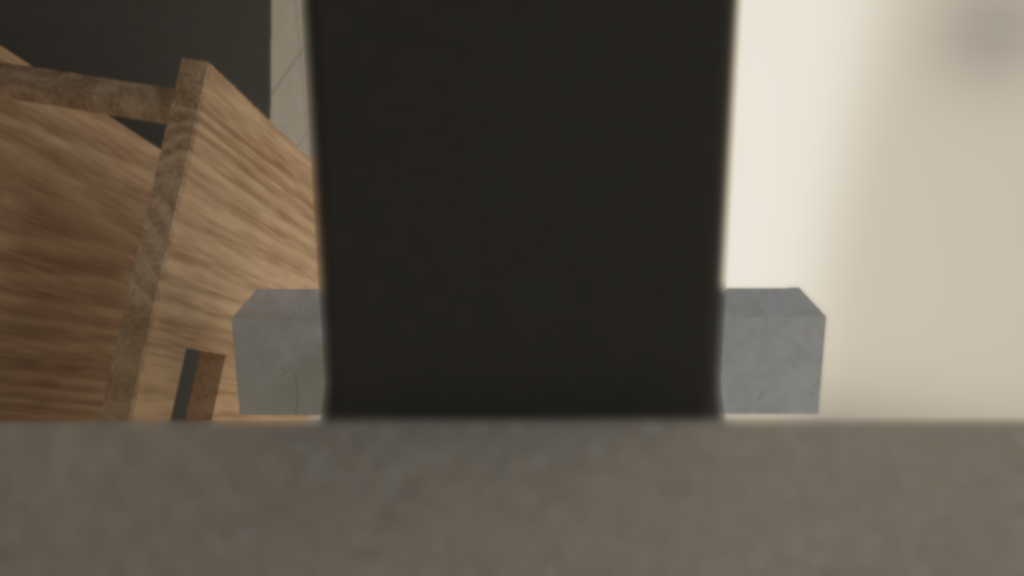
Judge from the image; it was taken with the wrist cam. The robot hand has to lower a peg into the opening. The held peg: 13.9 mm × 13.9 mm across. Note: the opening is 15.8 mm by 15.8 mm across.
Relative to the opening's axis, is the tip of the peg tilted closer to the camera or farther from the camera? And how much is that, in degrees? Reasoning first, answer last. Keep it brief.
If it were straight, the peg would be seen about 71° from end-on
It's seen about 75° from end-on
Its tail end leans 75 - 71 = 4° farther from the camera, so its tip points closer to the camera
Answer: 4 degrees closer
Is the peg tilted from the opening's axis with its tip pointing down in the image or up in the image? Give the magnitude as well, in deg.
11 degrees down
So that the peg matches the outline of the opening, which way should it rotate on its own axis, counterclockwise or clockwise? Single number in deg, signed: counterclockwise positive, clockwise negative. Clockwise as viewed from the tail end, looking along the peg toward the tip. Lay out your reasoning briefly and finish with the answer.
Across its tip, its midline runs from [244, 303] to [252, 395]
Matched to the opening, that would run from [250, 301] to [247, 399]
So it's rolled about 24° counterclockwise
Answer: -24
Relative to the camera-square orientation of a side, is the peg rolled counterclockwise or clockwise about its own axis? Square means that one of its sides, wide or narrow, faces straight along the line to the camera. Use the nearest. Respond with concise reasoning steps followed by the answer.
Across its tip, its midline runs from [244, 303] to [252, 395]
Square to the camera, that would run from [249, 301] to [247, 399]
So it's rolled about 20° counterclockwise
Answer: Counterclockwise
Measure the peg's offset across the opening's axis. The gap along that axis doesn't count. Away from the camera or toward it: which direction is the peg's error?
Toward the camera.
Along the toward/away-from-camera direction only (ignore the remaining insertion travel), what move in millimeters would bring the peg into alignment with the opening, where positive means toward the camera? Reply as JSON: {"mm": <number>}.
{"mm": -8.0}
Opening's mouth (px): [195, 403]
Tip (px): [248, 350]
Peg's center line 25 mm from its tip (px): [425, 349]
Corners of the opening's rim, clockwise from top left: [186, 346], [225, 355], [204, 455], [161, 457]
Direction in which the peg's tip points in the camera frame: [-1.00, 0.00, 0.01]
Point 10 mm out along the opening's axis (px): [259, 415]
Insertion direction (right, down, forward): [-0.98, -0.17, 0.10]
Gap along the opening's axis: 9.0 mm
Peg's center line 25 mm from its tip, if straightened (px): [420, 381]
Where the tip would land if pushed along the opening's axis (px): [188, 339]
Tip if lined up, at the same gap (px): [253, 414]
